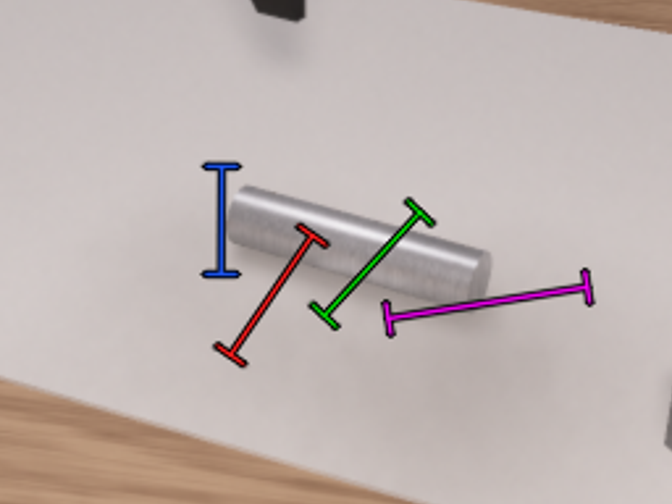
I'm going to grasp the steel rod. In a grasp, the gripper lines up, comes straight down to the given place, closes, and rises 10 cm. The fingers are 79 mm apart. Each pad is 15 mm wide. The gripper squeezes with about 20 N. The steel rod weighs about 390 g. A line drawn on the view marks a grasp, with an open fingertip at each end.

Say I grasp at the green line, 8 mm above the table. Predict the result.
It's held firmly, and lifts cleanly.
